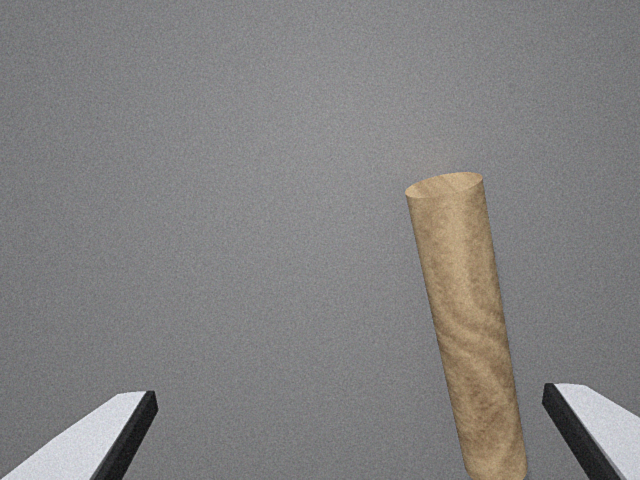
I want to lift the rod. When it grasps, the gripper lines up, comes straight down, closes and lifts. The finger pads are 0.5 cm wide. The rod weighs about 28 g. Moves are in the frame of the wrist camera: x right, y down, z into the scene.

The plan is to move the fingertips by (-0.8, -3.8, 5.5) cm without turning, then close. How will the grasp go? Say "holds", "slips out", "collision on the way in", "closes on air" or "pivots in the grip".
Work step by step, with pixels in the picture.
Open fingertips: (192, 229) and (435, 220)
Their height above the table: 0.5 cm
Way in: a finger hits the rod at (458, 231).
Answer: collision on the way in
